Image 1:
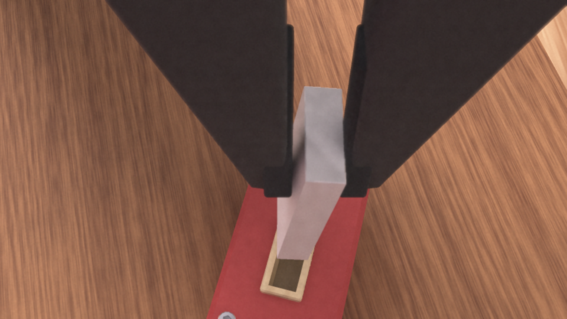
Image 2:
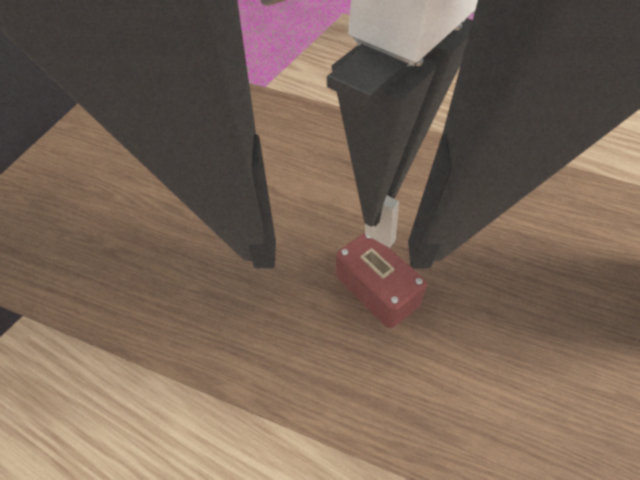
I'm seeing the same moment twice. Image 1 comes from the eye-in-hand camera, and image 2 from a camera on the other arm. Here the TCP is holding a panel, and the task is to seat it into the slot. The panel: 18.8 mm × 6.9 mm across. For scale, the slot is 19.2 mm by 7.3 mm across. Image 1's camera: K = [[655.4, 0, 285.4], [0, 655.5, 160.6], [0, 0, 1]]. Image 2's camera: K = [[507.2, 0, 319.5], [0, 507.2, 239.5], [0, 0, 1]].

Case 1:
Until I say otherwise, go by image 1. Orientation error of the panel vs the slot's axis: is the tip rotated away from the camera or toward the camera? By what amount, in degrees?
Away, 1°
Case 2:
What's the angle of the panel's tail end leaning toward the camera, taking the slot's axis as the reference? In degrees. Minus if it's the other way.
1
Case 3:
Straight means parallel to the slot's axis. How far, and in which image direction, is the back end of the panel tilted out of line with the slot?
6° to the right
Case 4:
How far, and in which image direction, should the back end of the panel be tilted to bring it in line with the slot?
6° to the left
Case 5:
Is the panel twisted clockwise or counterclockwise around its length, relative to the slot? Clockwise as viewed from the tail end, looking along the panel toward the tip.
Counterclockwise
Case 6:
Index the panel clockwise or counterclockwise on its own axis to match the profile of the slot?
Clockwise
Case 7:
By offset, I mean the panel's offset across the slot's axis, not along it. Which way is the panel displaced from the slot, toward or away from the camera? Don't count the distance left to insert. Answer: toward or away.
toward
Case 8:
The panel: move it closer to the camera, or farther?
Farther
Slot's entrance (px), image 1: (291, 254)
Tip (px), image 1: (292, 220)
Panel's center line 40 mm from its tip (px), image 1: (323, 135)
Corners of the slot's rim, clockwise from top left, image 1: (286, 218), (312, 225), (295, 292), (268, 285)
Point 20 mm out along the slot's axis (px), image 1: (294, 225)
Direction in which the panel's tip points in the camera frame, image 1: [-0.13, 0.45, 0.89]
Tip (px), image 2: (380, 237)
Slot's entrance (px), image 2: (377, 262)
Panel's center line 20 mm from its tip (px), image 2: (381, 219)
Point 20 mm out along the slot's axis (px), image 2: (380, 245)
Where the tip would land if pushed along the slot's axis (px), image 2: (376, 260)
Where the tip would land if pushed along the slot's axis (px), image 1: (287, 259)
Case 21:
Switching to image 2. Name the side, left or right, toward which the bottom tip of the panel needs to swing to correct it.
left
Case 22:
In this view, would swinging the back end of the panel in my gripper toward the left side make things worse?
Yes
